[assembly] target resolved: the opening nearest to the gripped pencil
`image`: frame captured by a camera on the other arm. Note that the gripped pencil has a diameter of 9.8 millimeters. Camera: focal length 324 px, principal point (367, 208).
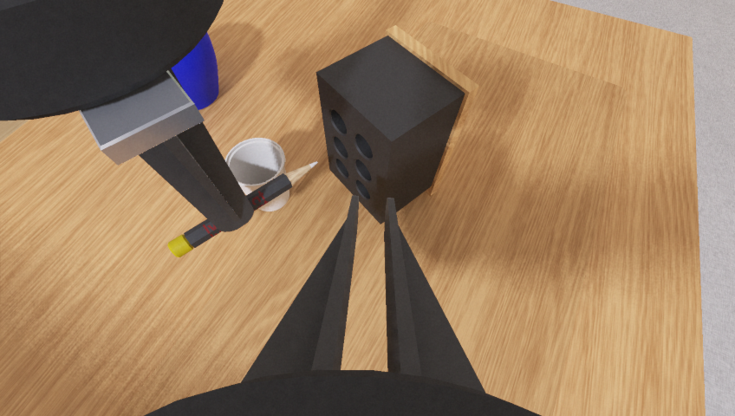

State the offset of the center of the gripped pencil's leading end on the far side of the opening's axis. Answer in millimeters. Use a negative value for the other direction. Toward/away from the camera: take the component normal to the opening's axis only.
-3.1
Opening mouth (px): (339, 147)
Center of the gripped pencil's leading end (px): (317, 162)
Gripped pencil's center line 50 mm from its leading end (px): (245, 206)
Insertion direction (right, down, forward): [0.77, -0.55, 0.32]
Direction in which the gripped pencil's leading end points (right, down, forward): [0.77, -0.55, 0.33]
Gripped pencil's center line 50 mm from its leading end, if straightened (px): (245, 206)
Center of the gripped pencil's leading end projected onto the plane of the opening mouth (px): (341, 147)
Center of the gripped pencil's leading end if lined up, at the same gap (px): (316, 162)
